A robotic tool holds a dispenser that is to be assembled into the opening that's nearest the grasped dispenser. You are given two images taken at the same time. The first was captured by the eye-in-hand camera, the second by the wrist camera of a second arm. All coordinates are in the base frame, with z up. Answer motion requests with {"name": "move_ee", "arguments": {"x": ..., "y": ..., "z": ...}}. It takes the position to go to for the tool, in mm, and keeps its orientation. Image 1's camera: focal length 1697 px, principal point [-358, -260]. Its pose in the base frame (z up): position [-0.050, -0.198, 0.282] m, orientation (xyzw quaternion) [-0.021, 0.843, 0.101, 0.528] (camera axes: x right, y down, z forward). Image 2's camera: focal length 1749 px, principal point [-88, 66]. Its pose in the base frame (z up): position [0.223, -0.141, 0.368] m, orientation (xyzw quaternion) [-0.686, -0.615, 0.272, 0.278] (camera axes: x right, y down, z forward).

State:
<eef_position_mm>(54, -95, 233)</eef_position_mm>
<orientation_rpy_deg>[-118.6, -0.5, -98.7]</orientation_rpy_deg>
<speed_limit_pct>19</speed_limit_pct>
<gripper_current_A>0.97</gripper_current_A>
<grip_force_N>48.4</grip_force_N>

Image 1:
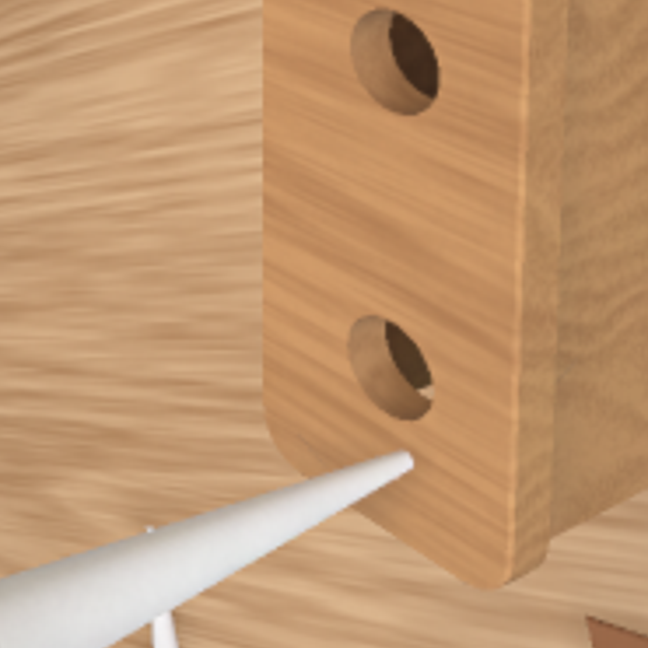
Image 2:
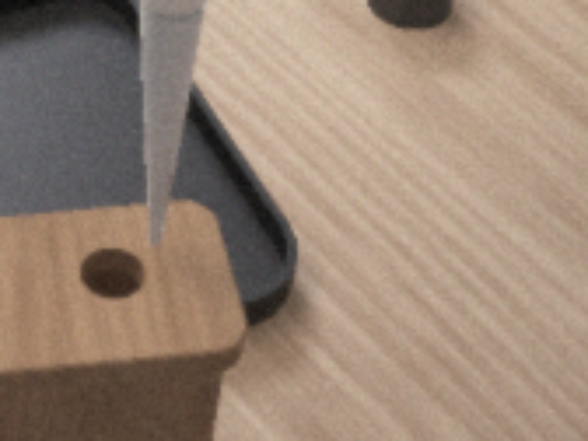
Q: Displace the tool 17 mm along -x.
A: {"name": "move_ee", "arguments": {"x": 37, "y": -95, "z": 233}}
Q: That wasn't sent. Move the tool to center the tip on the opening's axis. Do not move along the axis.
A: {"name": "move_ee", "arguments": {"x": 58, "y": -102, "z": 233}}
